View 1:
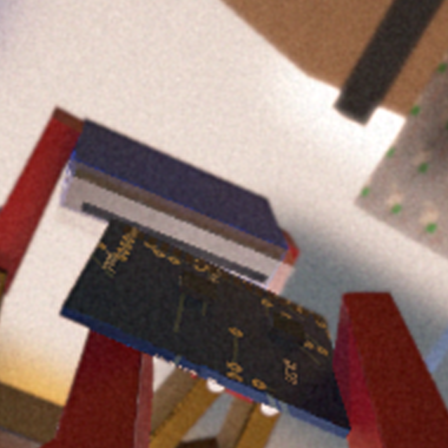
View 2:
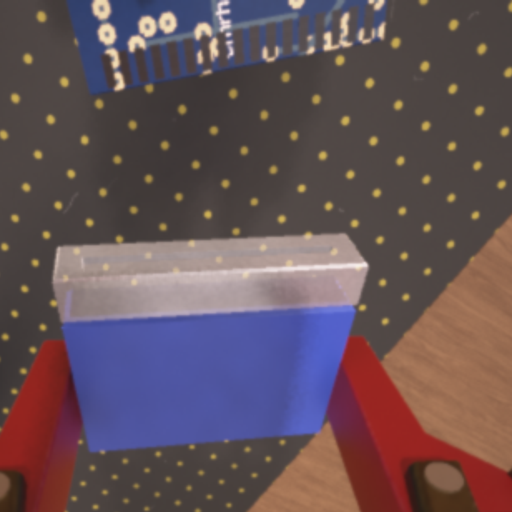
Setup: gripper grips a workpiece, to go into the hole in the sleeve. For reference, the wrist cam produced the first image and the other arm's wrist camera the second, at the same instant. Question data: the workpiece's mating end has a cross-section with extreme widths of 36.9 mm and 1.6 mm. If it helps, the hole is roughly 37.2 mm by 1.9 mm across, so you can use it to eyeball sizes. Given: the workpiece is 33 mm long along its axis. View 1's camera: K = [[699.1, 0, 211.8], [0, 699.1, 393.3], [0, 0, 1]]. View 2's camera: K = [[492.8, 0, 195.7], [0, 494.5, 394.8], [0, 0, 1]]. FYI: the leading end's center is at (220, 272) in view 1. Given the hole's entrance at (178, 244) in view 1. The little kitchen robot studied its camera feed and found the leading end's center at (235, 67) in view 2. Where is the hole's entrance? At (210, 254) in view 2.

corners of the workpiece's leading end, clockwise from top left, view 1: (112, 216), (326, 316), (321, 324), (108, 226)
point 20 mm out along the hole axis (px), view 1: (183, 295)
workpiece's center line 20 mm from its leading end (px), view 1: (214, 327)
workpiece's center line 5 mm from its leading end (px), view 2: (231, 17)
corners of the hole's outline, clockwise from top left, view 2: (82, 257), (330, 245), (334, 251), (82, 264)
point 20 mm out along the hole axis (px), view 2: (216, 101)
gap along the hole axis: 22.0 mm
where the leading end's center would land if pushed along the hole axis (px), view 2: (225, 231)
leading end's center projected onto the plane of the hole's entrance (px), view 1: (209, 219)

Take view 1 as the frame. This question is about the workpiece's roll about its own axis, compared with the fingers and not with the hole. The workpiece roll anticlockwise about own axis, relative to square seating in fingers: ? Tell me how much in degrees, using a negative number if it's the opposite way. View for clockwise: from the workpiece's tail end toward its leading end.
-26

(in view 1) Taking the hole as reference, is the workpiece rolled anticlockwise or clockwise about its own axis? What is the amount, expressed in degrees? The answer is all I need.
0°

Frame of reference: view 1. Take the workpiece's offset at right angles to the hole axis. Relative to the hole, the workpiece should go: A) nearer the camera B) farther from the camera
B

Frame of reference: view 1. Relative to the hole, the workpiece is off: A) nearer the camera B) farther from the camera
A

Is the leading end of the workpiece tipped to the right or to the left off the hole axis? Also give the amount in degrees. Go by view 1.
7° right

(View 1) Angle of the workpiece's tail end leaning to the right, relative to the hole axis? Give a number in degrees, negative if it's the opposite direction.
-7

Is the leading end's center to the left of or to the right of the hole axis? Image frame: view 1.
right

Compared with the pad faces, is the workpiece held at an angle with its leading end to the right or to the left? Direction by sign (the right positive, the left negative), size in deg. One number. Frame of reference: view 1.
3

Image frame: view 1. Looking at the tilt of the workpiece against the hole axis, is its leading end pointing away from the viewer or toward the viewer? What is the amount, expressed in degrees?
6° away

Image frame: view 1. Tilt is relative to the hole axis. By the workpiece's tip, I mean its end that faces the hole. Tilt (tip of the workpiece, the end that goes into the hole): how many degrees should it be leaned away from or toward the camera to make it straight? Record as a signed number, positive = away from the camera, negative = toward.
-6°

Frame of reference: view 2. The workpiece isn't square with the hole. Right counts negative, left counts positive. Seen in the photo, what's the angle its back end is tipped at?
9°

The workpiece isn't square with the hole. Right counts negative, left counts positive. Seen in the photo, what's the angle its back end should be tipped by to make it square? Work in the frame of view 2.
-9°
